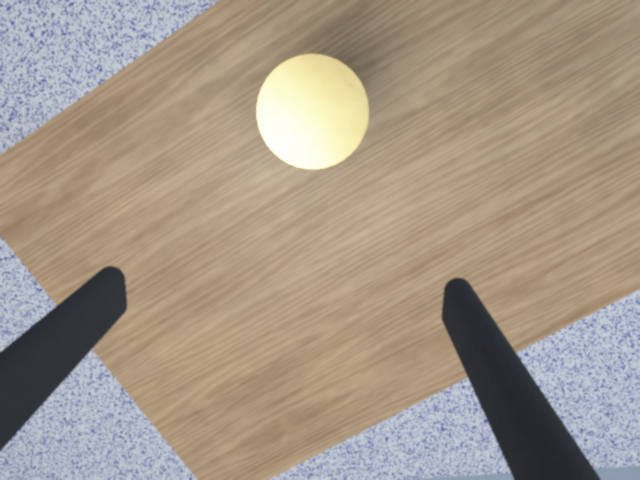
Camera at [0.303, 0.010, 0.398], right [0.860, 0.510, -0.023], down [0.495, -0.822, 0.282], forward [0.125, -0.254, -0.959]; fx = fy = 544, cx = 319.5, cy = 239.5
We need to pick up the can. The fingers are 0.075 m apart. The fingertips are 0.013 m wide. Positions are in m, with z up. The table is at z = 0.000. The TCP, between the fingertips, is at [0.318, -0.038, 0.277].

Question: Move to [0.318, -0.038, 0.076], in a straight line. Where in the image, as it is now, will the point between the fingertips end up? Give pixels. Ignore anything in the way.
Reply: [313, 166]

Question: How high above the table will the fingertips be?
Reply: 0.076 m

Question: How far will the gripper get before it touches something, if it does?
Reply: All the way
